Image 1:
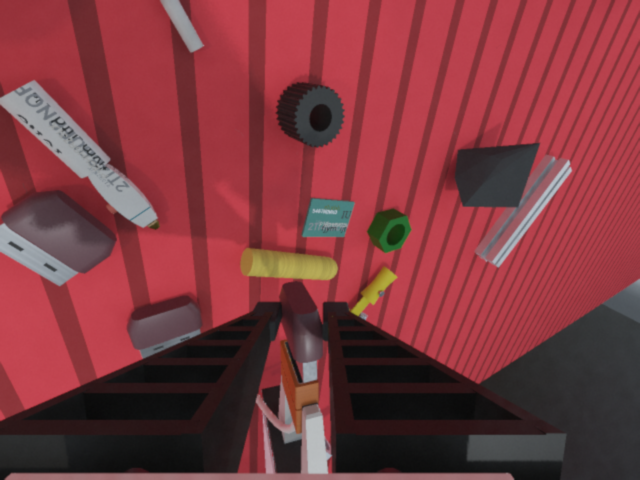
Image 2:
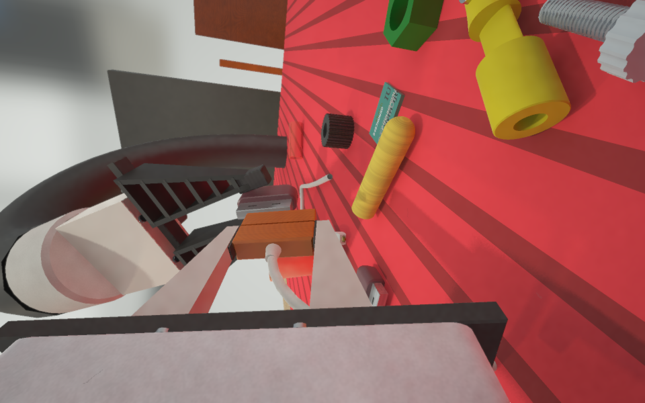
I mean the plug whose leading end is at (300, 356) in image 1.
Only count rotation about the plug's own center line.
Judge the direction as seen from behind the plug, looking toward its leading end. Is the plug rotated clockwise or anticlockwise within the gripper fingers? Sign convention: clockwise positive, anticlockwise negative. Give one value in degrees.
-18
